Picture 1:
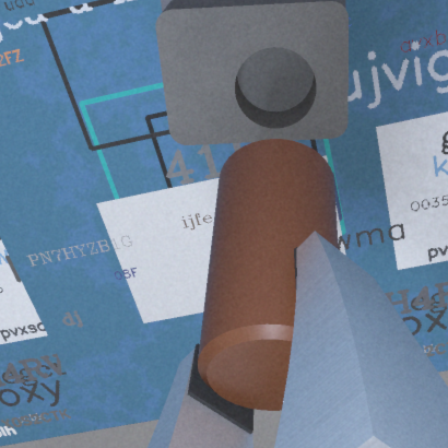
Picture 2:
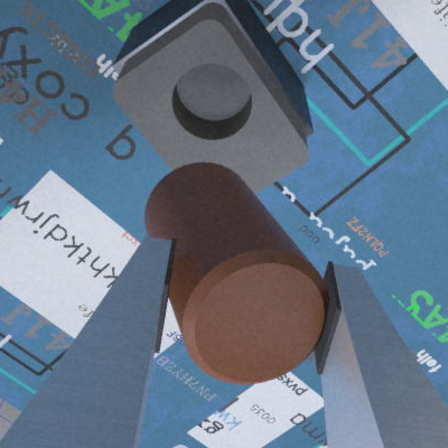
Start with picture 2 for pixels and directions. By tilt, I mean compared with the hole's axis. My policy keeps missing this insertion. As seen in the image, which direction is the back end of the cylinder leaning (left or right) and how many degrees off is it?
Right, 14 degrees
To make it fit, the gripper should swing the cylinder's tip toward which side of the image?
Right
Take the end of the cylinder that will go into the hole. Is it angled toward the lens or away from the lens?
Away from the lens
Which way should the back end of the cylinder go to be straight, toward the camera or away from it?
Away from the camera, by 10°.
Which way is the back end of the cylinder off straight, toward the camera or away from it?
Toward the camera, by 10°.
